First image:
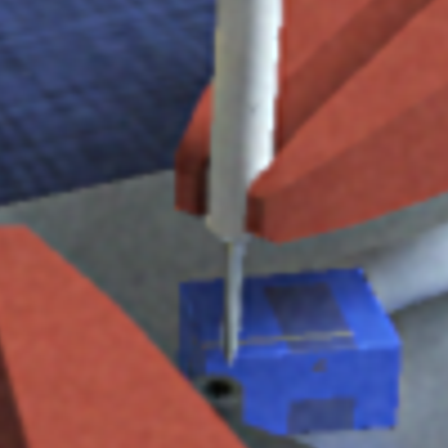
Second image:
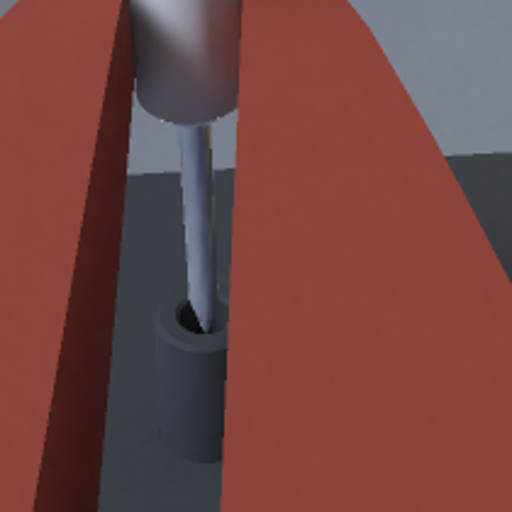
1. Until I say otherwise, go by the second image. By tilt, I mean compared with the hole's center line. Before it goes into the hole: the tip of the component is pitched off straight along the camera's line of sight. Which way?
Away from the lens

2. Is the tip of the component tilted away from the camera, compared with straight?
Yes

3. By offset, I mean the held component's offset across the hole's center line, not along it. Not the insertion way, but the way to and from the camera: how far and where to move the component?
4.2 mm farther from the camera
